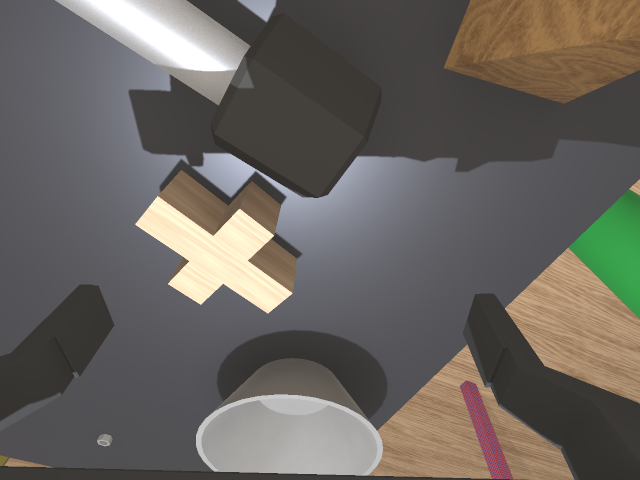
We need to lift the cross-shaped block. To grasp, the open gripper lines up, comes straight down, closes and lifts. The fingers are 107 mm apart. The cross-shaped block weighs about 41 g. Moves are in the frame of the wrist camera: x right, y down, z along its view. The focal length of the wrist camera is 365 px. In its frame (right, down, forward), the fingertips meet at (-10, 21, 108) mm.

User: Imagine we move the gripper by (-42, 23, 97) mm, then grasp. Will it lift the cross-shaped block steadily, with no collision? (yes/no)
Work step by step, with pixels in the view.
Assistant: Open fingertips: (133, 316) and (323, 320)
Their height above the table: 21 mm
Way in: clear.
Between the pads: nothing. They close 5 mm to the side of it.
Answer: no
